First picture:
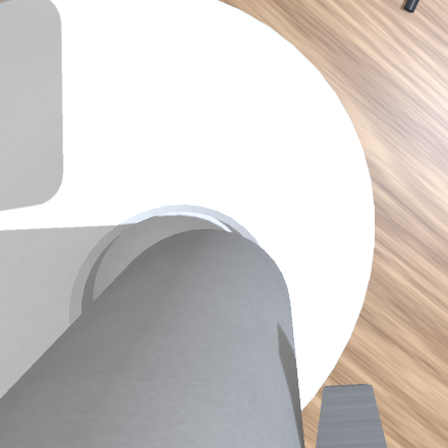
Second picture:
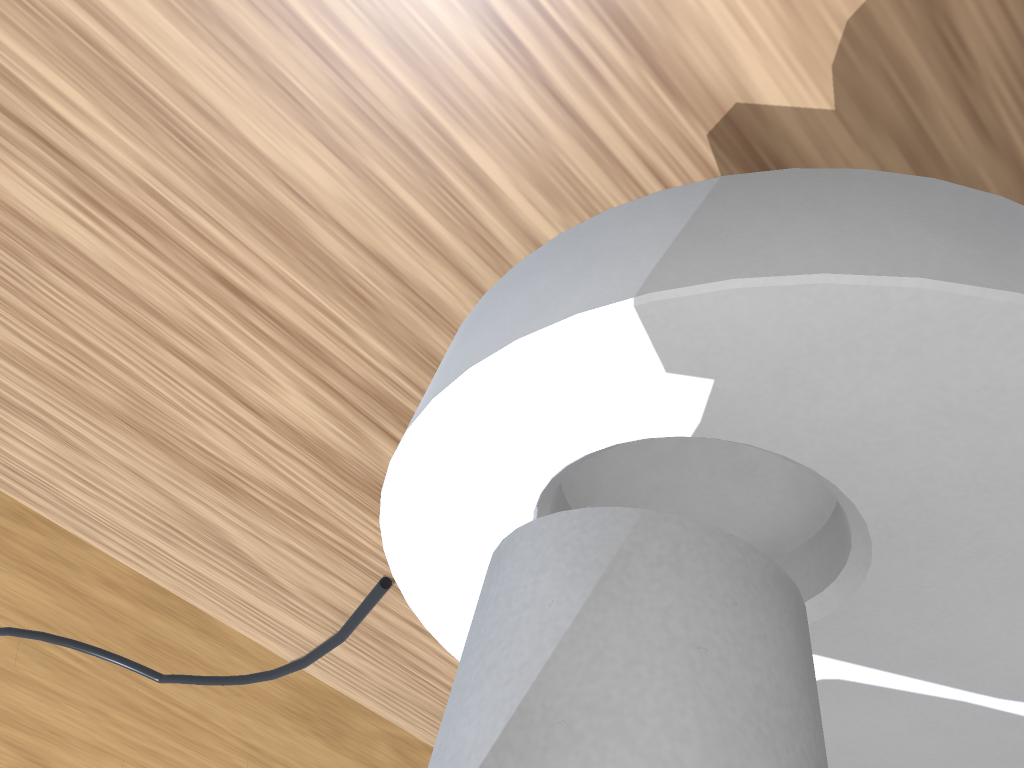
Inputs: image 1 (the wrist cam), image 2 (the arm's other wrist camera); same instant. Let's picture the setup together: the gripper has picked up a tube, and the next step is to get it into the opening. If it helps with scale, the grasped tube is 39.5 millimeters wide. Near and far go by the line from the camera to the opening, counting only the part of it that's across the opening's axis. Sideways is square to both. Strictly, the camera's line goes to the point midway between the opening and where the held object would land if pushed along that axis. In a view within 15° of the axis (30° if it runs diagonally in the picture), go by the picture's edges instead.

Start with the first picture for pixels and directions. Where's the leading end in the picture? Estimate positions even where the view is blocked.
(199,319)
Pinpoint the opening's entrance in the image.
(175,301)
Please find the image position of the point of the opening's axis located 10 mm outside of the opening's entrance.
(168,314)
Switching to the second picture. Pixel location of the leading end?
(636,607)
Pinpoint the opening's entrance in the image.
(689,552)
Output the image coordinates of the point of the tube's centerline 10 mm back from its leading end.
(630,685)
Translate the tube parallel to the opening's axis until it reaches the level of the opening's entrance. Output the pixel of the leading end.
(642,536)
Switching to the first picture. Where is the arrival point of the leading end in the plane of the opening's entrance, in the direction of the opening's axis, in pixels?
(205,304)
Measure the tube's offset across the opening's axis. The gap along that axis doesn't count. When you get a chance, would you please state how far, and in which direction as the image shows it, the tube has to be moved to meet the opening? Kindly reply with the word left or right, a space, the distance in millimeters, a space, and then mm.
left 6.8 mm
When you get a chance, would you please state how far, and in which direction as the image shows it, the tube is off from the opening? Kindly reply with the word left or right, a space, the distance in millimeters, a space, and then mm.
right 6.8 mm
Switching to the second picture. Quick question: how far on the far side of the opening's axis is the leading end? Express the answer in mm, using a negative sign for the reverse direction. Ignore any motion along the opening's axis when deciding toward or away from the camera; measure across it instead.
-2.4
